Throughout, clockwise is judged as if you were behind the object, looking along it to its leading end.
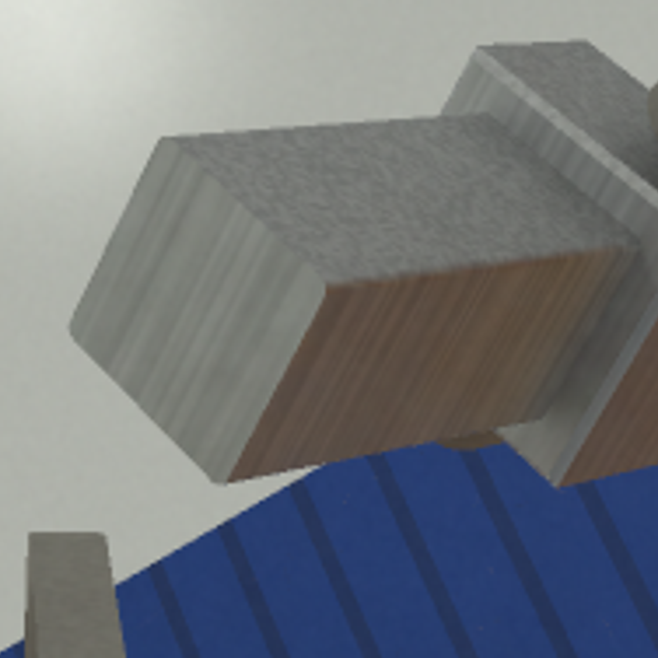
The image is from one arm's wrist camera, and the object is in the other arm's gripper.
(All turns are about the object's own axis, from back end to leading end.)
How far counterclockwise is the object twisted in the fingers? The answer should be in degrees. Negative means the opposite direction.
-20
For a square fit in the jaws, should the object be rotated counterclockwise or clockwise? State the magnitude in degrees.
counterclockwise, 20°
